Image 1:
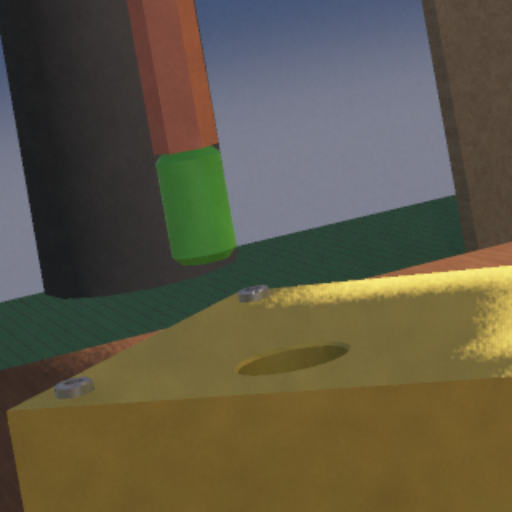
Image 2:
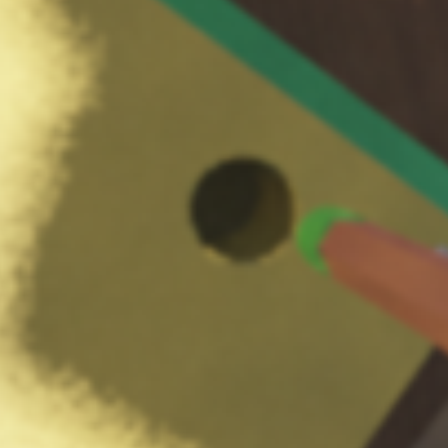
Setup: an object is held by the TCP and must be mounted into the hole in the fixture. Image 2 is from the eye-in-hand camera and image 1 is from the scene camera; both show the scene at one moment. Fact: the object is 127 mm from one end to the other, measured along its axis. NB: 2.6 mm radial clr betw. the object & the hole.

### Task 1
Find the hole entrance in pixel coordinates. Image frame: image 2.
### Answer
(244, 210)
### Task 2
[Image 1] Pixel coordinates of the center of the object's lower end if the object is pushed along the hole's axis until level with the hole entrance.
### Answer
(225, 369)
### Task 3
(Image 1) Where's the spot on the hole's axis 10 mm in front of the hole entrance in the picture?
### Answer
(276, 269)
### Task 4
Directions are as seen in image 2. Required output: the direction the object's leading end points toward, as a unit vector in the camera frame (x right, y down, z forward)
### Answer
[-0.33, -0.22, 0.92]
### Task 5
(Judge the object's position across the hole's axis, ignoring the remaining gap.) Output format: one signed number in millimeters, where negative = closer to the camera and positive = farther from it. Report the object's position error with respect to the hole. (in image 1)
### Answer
1.3
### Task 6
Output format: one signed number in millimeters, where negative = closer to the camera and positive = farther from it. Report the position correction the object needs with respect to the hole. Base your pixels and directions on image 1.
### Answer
-1.3
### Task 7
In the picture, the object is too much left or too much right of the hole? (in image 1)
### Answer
Too much left
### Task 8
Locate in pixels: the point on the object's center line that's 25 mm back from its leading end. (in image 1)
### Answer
(166, 40)
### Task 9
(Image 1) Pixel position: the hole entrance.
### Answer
(292, 358)
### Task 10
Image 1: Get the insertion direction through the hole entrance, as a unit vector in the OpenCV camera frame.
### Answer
[0.17, 0.98, 0.00]
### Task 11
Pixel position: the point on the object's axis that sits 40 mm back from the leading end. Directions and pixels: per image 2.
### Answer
(416, 284)
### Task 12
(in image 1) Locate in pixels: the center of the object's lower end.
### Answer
(206, 259)
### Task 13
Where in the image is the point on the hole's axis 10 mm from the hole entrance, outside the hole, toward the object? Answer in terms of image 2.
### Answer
(257, 218)
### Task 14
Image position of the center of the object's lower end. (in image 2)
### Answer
(326, 237)
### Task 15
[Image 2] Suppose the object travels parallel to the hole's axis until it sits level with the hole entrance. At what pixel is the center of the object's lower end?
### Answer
(305, 226)
